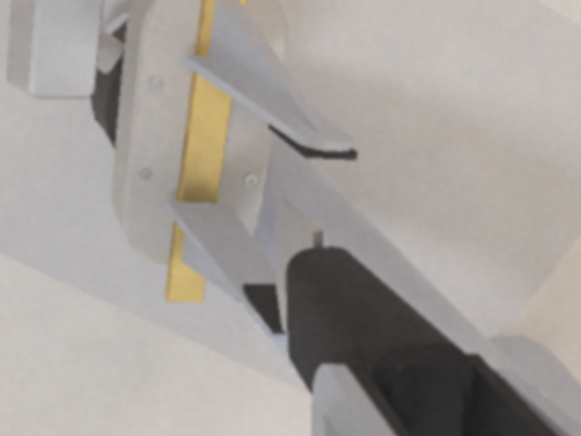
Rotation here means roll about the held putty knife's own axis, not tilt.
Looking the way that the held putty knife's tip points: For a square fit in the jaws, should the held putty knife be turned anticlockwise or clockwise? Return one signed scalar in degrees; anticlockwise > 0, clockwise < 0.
-6
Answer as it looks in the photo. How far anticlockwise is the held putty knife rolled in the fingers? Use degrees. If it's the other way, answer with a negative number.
6
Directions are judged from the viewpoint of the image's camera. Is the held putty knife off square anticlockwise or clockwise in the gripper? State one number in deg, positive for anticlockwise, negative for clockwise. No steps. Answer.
6
